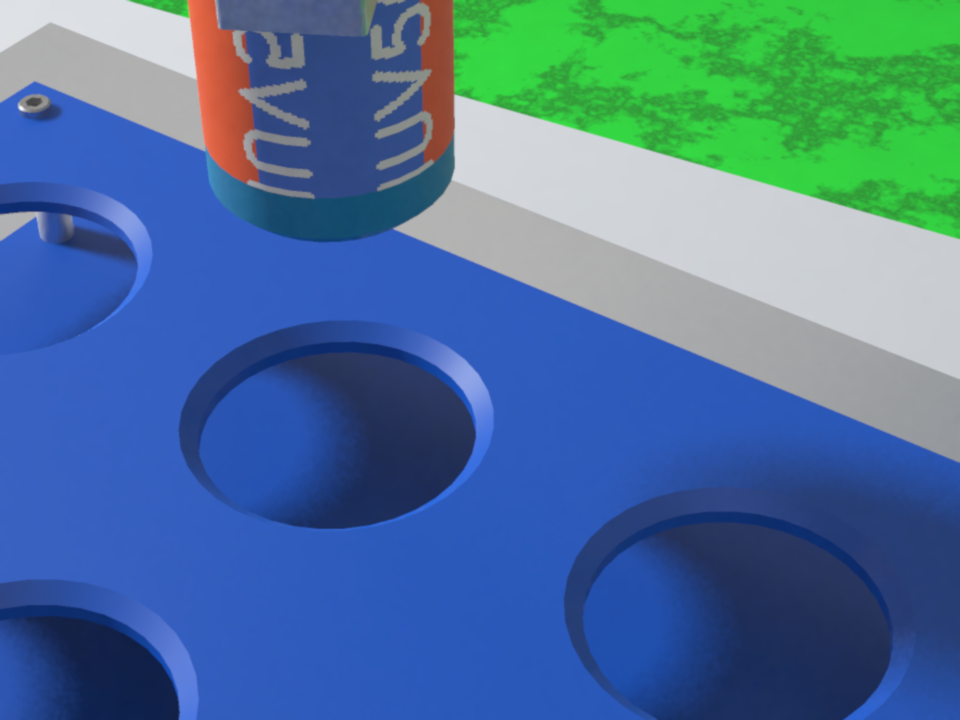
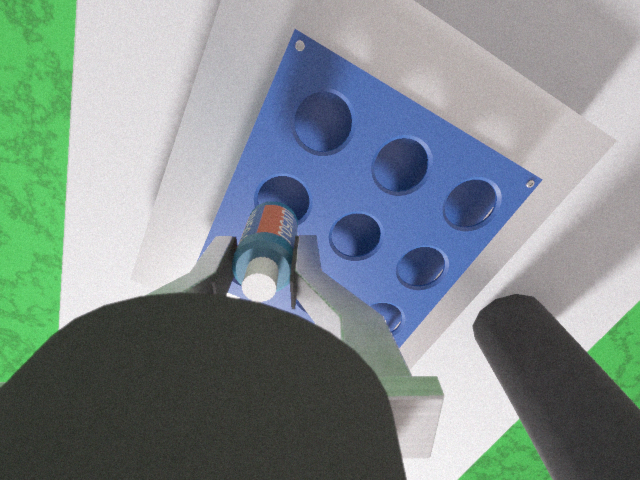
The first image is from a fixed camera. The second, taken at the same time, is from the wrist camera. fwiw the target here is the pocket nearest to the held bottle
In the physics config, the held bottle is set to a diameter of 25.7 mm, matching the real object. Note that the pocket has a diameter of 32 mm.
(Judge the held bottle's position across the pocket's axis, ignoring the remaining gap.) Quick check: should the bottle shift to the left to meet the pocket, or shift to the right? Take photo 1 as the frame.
It should shift to the left.

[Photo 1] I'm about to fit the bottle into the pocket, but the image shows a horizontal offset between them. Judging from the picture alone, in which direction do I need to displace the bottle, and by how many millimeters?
Left, 1.2 mm.

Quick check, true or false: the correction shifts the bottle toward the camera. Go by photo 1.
True
